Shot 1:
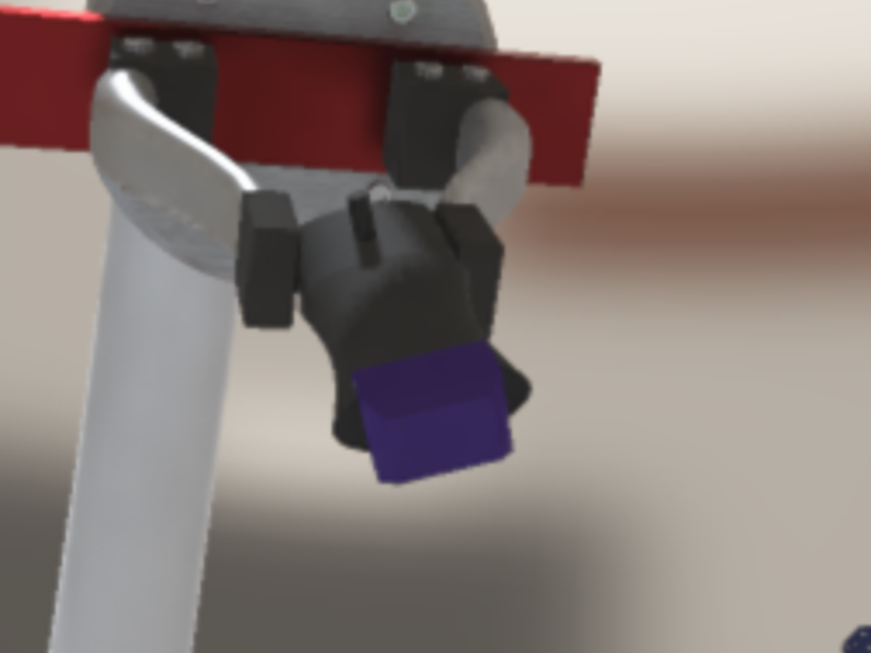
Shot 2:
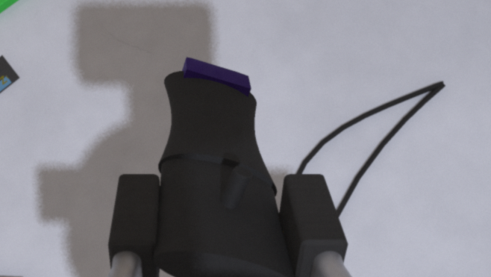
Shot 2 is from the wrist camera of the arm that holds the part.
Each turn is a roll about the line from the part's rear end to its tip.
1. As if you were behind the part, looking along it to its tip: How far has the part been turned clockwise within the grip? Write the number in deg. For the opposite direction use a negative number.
+17

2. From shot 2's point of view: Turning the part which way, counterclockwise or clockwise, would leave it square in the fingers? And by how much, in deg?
17 deg counterclockwise

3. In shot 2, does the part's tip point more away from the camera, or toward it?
Away

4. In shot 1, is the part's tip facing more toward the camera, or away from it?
Toward

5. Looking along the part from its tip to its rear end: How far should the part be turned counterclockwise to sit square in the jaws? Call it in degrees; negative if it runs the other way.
-17

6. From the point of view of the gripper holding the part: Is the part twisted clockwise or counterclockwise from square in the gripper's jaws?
Clockwise
